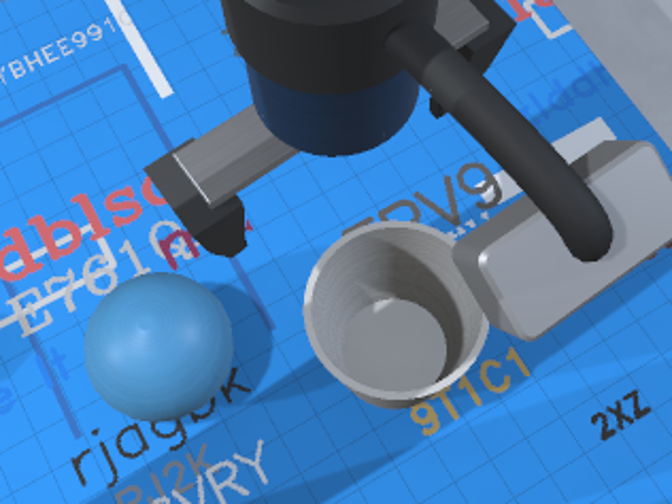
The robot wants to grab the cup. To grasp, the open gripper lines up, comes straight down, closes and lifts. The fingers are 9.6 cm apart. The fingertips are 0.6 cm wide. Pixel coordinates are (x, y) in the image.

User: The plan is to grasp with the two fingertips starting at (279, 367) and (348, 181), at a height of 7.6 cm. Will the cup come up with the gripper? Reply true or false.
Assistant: false
